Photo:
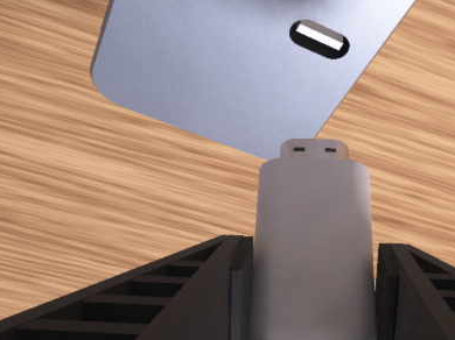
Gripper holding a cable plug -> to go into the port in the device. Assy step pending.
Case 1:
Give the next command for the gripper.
Tilt the cable plug's tail end 2.1° to the left, pivoting on its tip. Roll it 25.4° clockwise, as seen from its tail end. Then slide it straight in.
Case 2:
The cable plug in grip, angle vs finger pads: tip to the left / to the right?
Left
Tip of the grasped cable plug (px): (314, 149)
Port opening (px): (319, 39)
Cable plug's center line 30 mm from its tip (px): (313, 289)
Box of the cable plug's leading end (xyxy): [280, 137, 348, 161]
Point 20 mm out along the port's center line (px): (315, 106)
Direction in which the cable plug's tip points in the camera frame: [0.00, -0.84, 0.55]
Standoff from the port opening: 31.1 mm
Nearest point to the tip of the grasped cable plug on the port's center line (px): (313, 149)
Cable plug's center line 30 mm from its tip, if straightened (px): (306, 287)
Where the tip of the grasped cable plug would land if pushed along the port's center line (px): (320, 40)
